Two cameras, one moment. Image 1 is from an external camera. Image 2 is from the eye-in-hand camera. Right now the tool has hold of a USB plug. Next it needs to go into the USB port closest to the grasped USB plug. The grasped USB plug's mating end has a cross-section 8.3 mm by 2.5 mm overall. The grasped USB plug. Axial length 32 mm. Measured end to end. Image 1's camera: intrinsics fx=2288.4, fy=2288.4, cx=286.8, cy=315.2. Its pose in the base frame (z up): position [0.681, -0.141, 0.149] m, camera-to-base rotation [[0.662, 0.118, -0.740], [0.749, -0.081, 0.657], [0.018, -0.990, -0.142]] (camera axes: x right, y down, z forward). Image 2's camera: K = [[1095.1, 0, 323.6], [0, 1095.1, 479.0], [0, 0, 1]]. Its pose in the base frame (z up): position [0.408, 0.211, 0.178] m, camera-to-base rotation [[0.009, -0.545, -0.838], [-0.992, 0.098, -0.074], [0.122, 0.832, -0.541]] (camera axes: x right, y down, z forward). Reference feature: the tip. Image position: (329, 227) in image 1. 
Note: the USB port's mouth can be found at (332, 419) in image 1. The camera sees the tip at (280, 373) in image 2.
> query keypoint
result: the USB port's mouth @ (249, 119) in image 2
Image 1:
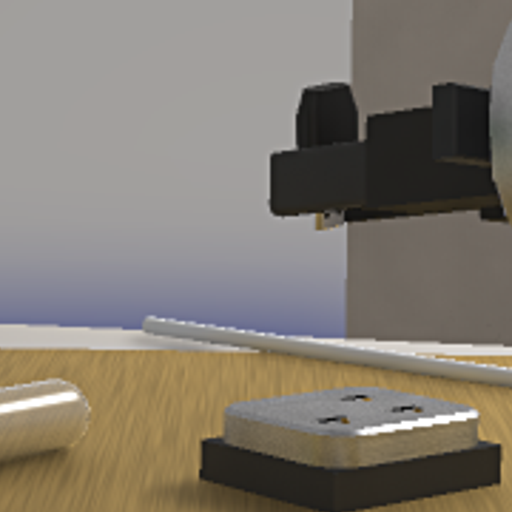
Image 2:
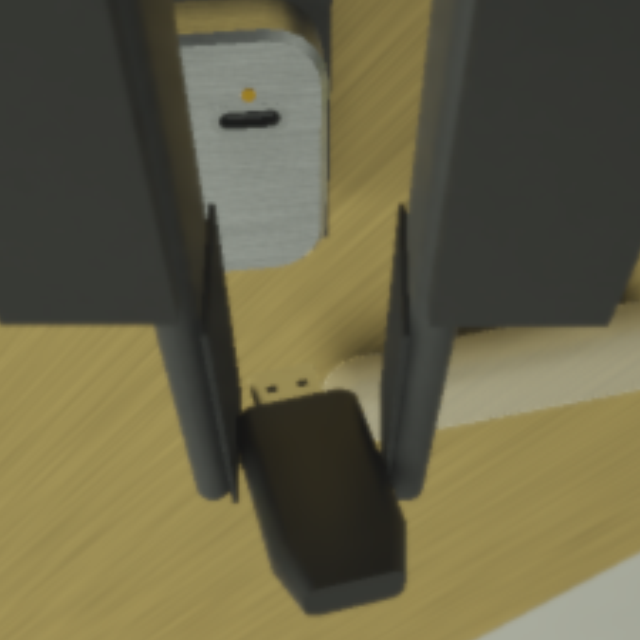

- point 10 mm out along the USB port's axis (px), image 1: (333, 376)
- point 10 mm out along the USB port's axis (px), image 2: (256, 168)
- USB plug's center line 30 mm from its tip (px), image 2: (349, 577)
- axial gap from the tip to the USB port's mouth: 43 mm
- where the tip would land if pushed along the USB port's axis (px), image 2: (249, 133)
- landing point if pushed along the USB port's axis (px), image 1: (325, 418)

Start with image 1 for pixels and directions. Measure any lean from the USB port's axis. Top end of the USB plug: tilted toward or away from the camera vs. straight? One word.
toward

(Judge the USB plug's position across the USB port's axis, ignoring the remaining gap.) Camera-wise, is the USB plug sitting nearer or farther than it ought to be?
farther

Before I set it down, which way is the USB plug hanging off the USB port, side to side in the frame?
Left

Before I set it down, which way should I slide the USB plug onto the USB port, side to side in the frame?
Right
